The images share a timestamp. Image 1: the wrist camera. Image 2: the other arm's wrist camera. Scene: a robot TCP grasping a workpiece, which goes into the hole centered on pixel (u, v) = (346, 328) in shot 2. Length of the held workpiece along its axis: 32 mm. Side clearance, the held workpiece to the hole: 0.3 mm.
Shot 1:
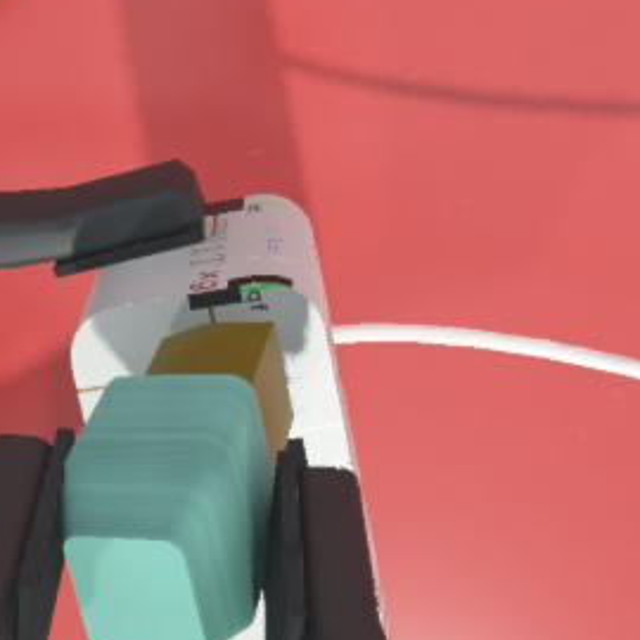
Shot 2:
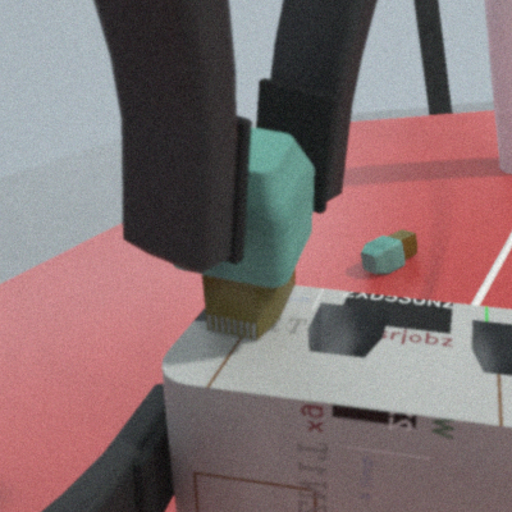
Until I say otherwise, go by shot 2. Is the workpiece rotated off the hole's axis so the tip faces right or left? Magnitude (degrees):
left, 1°

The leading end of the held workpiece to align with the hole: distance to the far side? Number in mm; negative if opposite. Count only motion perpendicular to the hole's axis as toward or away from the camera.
-6

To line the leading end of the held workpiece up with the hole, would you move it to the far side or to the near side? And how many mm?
near side, 6 mm

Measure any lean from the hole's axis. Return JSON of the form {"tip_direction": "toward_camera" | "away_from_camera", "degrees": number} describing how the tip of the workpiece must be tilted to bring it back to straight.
{"tip_direction": "toward_camera", "degrees": 15}

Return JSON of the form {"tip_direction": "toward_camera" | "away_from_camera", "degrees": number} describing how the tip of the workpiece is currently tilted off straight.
{"tip_direction": "away_from_camera", "degrees": 15}
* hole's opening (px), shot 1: (253, 494)
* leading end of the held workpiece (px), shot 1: (227, 368)
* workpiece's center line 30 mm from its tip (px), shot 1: (143, 576)
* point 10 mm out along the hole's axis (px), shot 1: (252, 551)
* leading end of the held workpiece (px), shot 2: (248, 305)
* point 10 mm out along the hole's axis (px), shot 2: (347, 277)
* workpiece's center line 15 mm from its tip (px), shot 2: (245, 239)
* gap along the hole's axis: 2 mm
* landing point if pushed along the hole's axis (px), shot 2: (249, 316)
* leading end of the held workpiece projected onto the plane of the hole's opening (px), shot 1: (227, 359)
